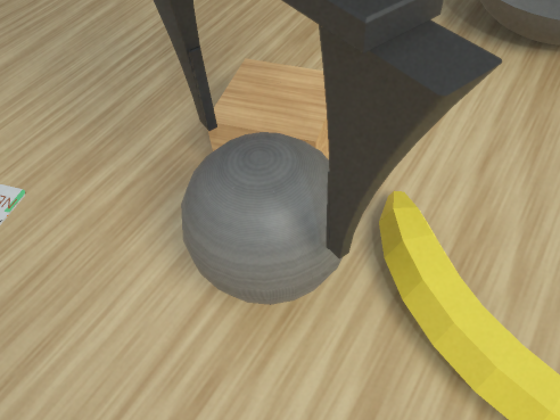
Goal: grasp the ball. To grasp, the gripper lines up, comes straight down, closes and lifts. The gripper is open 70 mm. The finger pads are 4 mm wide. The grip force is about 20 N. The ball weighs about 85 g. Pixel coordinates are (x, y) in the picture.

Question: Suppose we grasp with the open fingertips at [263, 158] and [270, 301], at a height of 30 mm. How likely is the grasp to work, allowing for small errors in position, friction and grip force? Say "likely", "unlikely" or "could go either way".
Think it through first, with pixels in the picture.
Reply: Way in: clear.
The fingers overlap it by 34 mm from their tips.
Width at the pads: 65 mm
Once gripped, the pads press on it head-on.
Weight: about 85 g
Center of mass: [267, 219], 1 mm horizontally from the middle of where it's gripped
The pads can hold that.
Answer: likely
